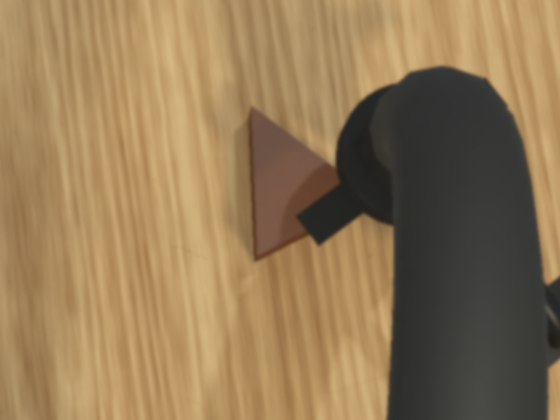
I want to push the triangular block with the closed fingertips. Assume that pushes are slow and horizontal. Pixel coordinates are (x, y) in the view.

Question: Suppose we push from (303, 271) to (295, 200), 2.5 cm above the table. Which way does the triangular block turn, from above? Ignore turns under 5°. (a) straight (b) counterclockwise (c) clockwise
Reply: a
